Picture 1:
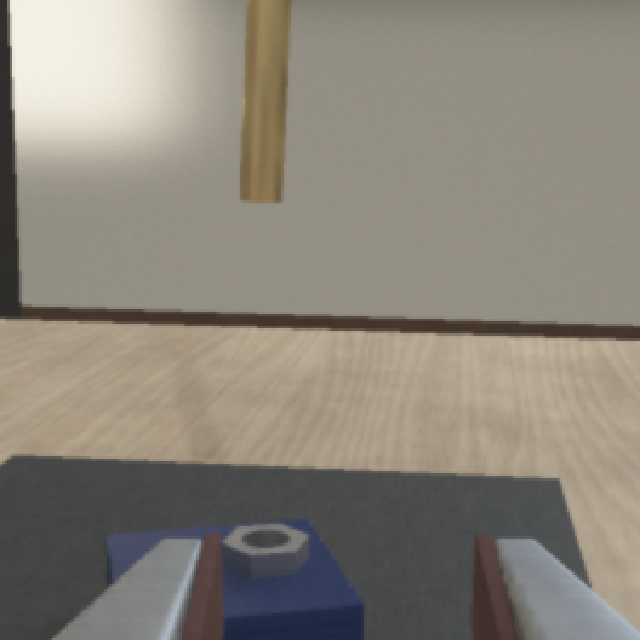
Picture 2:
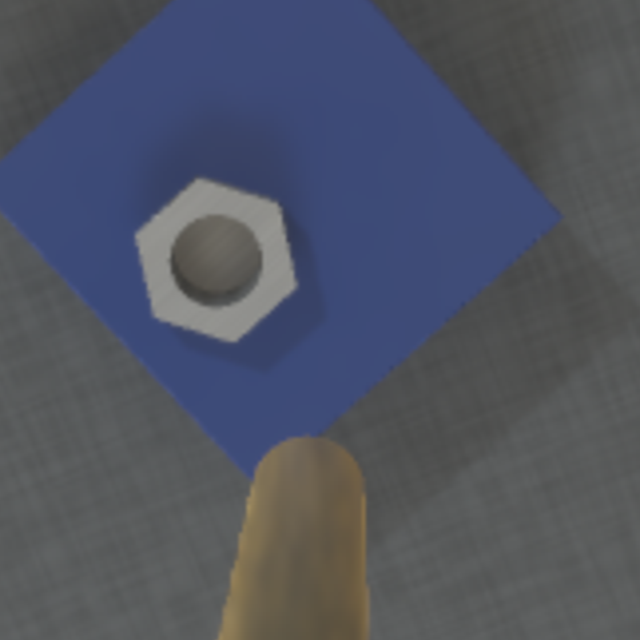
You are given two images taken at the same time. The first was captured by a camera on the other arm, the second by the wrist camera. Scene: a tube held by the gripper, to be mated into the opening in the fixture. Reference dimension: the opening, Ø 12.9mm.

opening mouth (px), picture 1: (265, 538)
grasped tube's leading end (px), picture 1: (260, 200)
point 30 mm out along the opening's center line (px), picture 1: (266, 429)
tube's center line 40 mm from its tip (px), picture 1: (267, 46)
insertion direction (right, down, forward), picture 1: [-0.01, 0.98, 0.17]
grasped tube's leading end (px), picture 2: (308, 491)
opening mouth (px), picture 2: (216, 261)
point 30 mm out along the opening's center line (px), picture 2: (214, 287)
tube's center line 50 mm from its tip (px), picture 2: (295, 622)
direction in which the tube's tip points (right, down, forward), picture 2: [0.05, -0.17, 0.98]
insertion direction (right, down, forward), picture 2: [0.00, -0.17, 0.99]
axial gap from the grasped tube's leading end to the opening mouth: 88 mm
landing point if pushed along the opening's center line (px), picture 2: (288, 359)
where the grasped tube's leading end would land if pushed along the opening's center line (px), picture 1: (260, 516)

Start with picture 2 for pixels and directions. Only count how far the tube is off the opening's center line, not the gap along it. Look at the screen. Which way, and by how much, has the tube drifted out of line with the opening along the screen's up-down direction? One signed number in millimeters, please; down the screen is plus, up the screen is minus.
+14 mm

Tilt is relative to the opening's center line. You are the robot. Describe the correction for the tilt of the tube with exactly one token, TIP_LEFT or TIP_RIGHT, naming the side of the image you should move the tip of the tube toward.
TIP_LEFT

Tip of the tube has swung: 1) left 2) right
2

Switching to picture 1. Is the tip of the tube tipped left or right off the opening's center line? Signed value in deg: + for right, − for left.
-2.5

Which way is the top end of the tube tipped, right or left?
It's tipped right.
